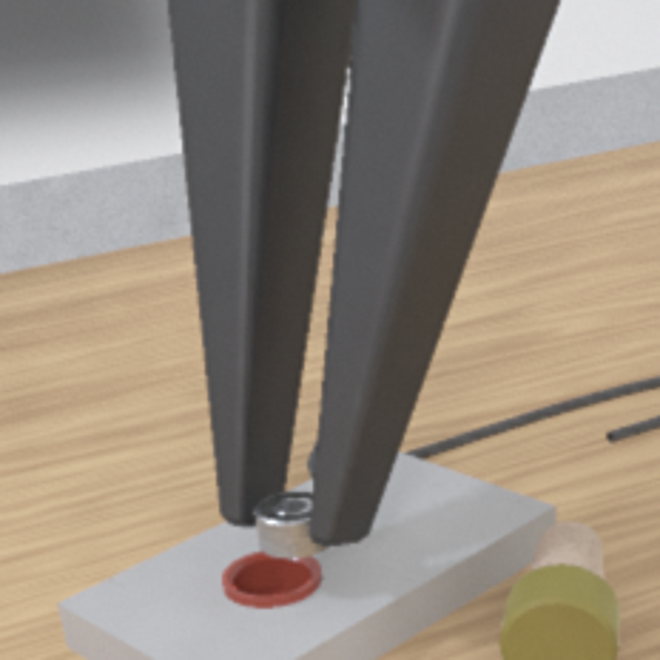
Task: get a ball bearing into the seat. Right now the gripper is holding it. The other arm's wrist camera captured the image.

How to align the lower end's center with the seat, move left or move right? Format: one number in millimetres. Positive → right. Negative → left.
-6
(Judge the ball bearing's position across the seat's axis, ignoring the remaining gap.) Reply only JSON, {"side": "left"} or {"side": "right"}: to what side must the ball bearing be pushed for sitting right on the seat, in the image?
{"side": "left"}
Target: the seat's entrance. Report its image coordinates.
(271, 573)
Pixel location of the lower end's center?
(297, 540)
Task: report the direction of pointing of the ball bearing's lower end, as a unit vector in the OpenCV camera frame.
[0.08, 0.87, 0.49]
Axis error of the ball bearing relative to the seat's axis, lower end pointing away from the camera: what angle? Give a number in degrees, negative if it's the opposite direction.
-1
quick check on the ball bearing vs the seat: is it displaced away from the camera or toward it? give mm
toward the camera, 4 mm
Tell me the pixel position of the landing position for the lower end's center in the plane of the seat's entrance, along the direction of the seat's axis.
(301, 578)
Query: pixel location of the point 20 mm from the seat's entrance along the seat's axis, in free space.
(261, 489)
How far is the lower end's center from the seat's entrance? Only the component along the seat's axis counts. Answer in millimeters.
9 mm
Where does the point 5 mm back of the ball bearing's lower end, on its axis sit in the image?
(294, 518)
